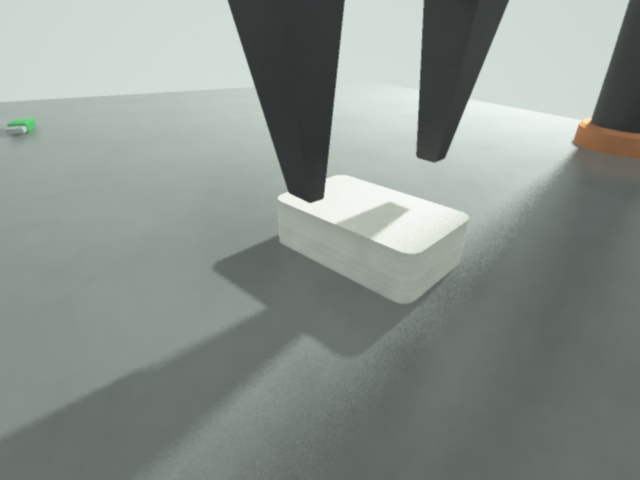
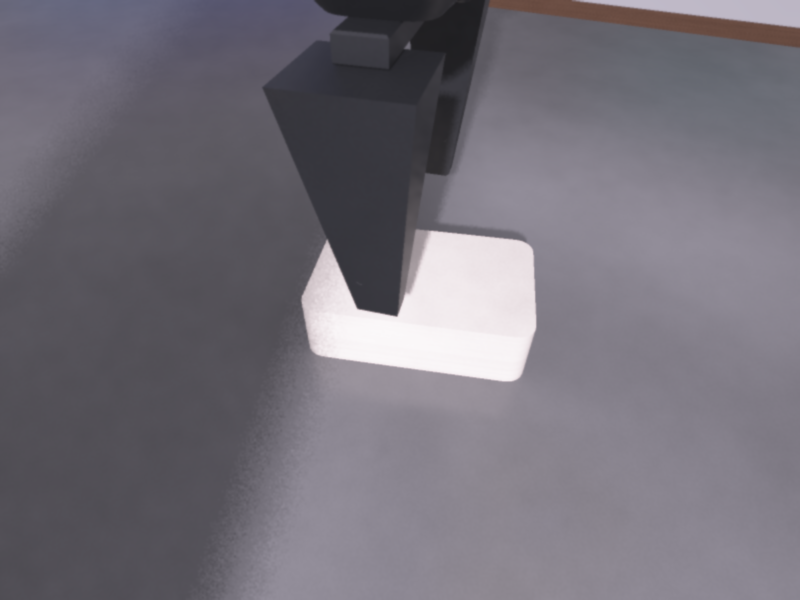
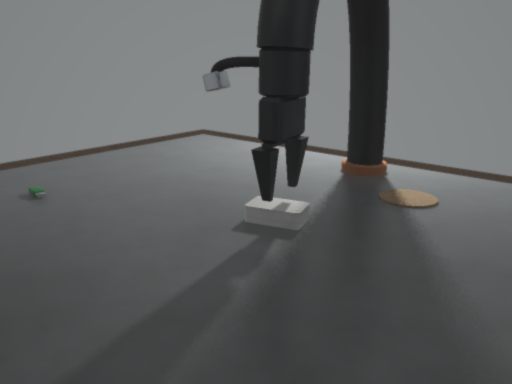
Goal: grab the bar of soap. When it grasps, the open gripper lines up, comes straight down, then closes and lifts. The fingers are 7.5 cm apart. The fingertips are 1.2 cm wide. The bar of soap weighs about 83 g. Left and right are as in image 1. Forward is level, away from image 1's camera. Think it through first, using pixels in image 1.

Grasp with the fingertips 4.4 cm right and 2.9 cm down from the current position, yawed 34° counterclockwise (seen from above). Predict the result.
Open fingertips: (467, 277) and (458, 205)
Their height above the table: 1.3 cm
Way in: clear.
The fingers overlap it by 1.2 cm from their tips.
They only catch its edge, so the first finger pushes it aside.
Answer: A finger catches its edge, and pushes it aside.
